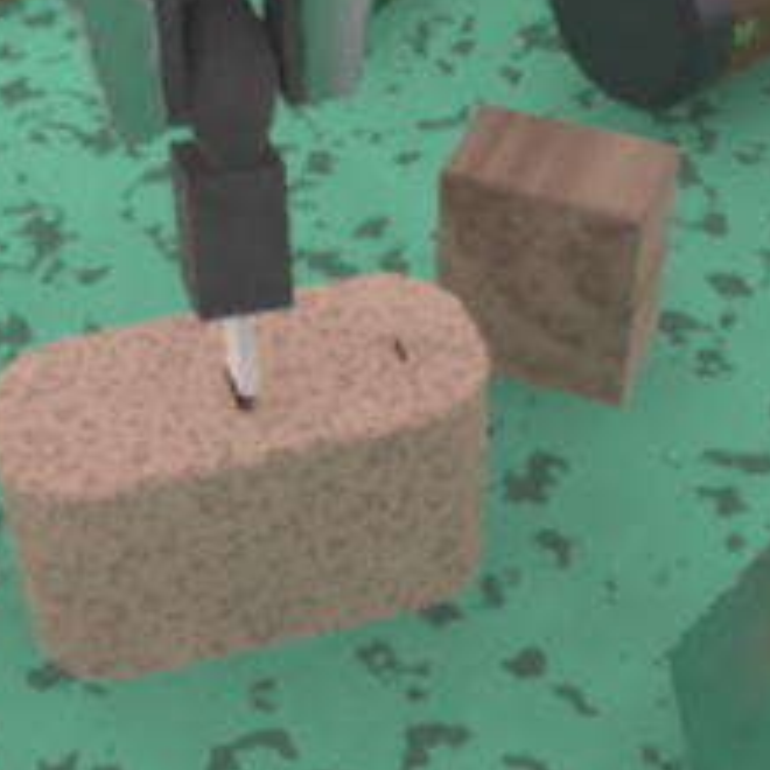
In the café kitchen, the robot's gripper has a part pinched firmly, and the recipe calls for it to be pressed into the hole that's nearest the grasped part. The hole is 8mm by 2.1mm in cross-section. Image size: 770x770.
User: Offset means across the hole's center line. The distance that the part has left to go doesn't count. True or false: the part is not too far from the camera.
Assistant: True
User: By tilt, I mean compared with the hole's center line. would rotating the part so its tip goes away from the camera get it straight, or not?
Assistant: yes
